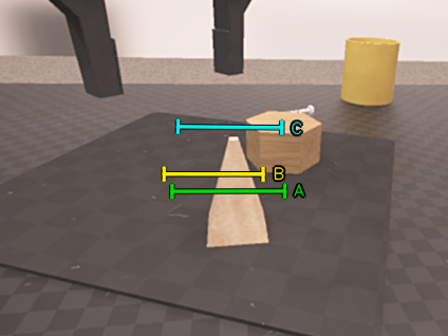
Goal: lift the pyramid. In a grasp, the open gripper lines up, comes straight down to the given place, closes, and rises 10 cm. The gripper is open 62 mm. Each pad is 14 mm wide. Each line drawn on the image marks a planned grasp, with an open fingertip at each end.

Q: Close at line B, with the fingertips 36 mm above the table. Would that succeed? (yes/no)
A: yes
